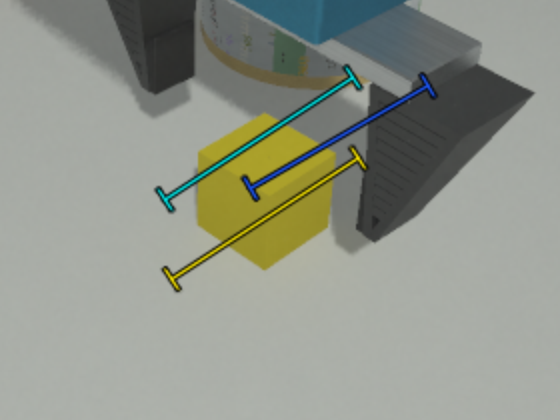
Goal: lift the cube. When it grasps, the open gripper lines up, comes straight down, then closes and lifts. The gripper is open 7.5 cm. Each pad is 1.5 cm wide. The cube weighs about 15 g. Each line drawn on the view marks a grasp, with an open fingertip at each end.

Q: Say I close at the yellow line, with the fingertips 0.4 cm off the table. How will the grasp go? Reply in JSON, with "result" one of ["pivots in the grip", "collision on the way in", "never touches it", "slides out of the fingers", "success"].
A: {"result": "success"}
